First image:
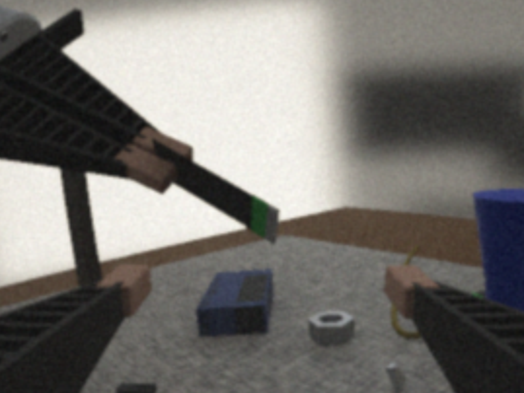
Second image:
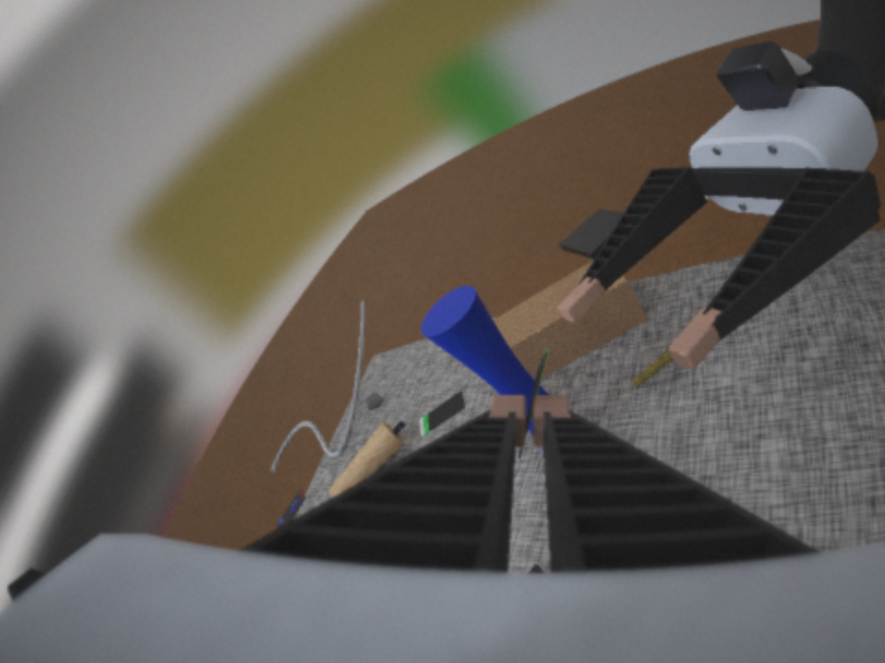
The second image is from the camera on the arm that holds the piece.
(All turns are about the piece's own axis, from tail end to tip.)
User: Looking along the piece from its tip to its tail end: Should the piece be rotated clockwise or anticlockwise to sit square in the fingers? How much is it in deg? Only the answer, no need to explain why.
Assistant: 12° clockwise
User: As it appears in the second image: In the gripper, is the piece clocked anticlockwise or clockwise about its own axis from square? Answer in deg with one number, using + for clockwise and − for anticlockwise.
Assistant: +12
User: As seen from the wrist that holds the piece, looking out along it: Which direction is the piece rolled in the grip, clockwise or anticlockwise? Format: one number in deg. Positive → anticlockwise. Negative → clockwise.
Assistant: -12
